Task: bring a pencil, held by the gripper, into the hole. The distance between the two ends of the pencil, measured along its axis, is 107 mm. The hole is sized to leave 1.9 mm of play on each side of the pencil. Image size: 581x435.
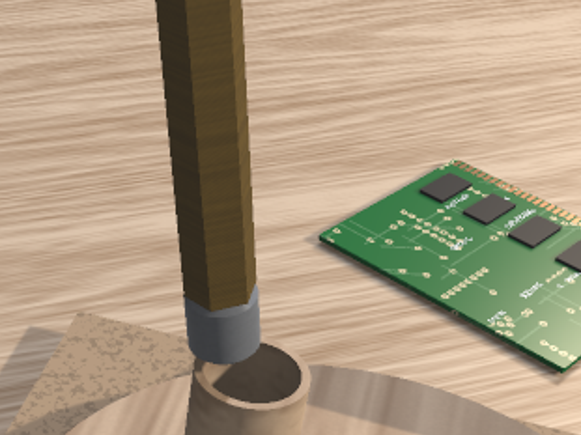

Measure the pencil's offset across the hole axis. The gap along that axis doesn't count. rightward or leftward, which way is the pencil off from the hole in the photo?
leftward
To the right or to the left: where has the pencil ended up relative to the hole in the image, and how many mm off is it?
To the left, 5 mm
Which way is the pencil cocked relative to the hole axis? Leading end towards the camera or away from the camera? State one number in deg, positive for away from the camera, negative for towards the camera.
5
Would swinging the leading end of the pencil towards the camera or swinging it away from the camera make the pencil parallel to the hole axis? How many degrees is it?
Towards, 5°
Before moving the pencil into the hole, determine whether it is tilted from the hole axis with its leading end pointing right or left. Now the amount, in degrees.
Right, 9°
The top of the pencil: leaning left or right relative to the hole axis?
Left
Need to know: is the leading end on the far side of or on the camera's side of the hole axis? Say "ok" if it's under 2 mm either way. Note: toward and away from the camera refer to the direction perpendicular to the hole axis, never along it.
Far side
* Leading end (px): (224, 344)
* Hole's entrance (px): (252, 371)
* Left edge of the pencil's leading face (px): (195, 343)
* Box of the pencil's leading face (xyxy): [195, 325, 254, 364]
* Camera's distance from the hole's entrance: 19.7 cm
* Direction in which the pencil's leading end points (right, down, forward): [0.09, 0.77, 0.63]
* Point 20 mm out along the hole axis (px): (270, 257)
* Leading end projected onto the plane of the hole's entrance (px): (223, 355)
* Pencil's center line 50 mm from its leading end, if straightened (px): (270, 30)
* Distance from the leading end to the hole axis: 5 mm
